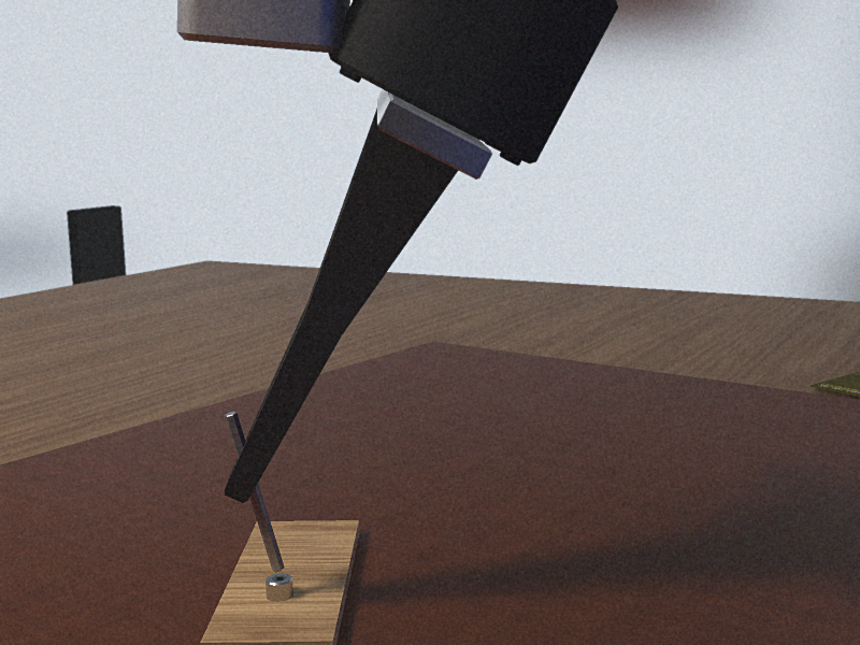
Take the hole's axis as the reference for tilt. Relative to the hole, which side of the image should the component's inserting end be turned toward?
Left
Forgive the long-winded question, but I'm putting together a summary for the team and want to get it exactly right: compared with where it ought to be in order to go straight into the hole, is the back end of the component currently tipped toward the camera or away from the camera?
Toward
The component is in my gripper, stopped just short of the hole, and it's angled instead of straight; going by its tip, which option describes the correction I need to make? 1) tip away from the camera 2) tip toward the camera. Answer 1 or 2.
2
